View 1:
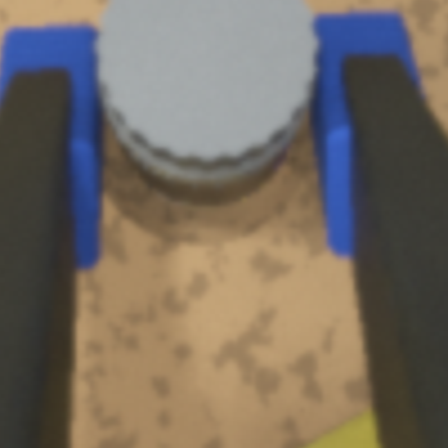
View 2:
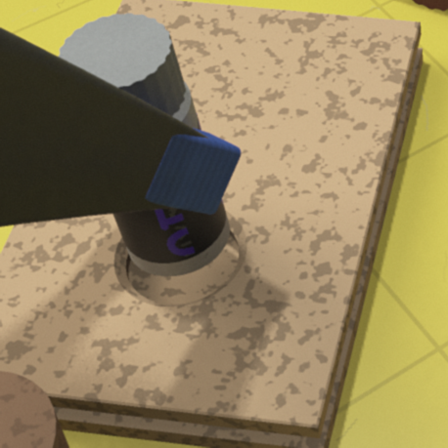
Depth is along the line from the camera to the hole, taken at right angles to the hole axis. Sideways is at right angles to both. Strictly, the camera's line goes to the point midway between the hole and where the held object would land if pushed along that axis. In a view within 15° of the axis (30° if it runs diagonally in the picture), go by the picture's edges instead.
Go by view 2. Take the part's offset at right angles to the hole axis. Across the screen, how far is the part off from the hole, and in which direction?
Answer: 0.7 mm to the right
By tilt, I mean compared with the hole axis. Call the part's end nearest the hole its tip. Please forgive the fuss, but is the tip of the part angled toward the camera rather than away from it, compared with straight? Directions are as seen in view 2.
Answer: Yes
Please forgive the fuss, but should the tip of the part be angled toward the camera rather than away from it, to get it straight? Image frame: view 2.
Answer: No
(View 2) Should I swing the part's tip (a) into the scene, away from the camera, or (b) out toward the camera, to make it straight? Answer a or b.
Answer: a
